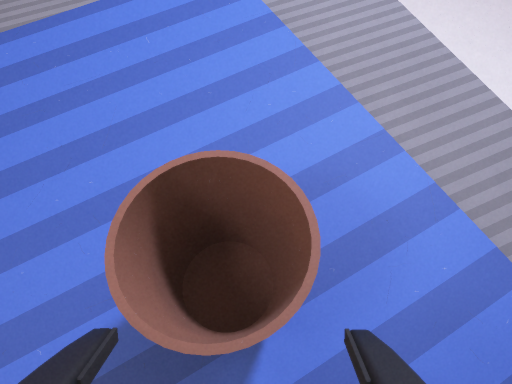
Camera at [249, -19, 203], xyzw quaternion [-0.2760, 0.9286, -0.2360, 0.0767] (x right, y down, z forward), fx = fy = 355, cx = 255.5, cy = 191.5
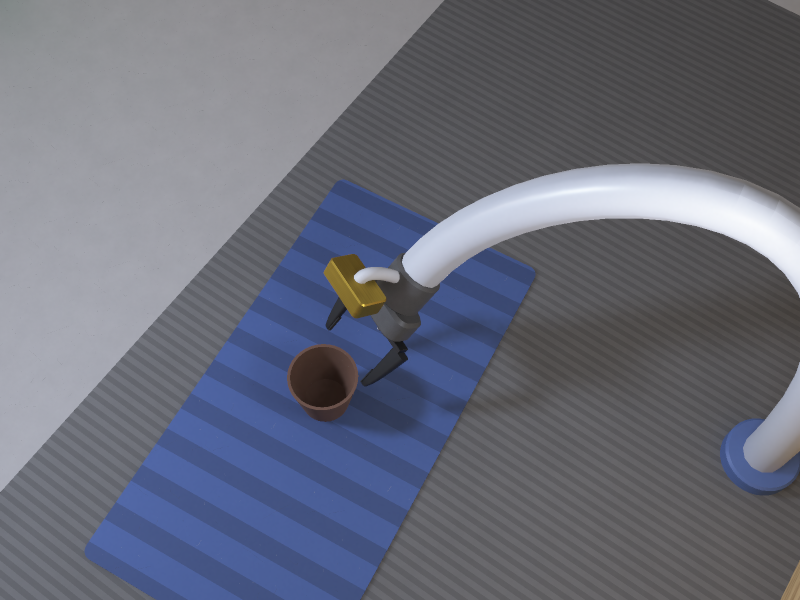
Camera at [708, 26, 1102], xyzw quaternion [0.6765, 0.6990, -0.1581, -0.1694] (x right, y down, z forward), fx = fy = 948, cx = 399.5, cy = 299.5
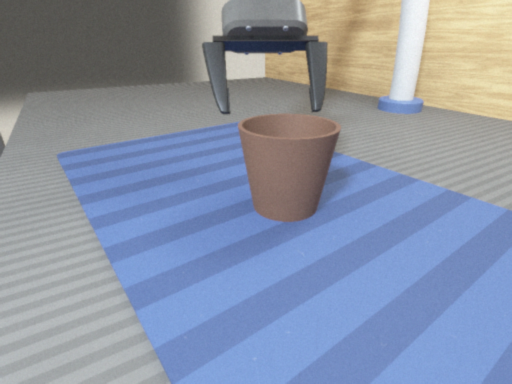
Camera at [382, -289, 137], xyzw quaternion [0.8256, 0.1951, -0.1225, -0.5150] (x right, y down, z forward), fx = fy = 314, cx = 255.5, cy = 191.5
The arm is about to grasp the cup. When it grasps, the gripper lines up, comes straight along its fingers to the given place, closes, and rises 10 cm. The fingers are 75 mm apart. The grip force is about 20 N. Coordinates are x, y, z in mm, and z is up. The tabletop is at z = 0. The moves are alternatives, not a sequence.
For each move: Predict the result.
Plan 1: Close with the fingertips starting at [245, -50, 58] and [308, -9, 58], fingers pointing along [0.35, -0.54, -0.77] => It slips out as the fingers close.
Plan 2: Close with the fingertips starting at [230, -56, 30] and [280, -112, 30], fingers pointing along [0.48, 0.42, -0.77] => The fingers miss it, and close on air.
